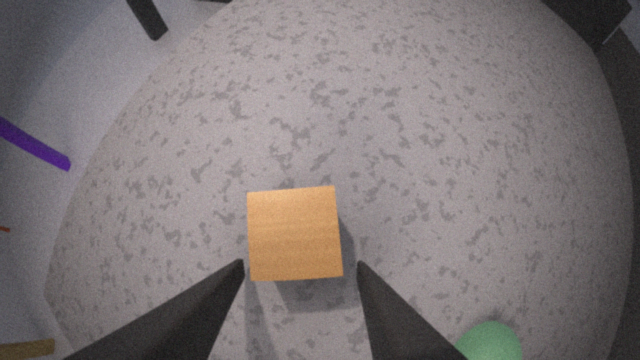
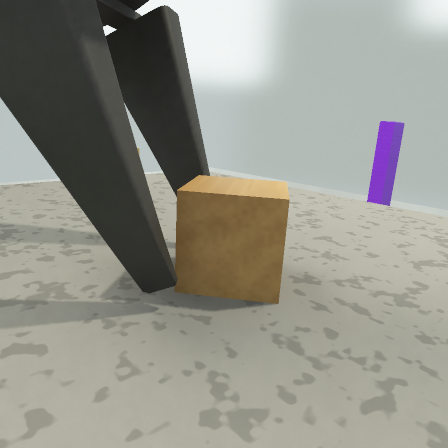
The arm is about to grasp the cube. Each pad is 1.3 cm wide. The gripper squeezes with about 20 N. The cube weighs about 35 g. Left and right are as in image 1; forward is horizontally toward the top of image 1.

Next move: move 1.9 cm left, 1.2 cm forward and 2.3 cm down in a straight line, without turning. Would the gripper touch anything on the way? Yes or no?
Yes
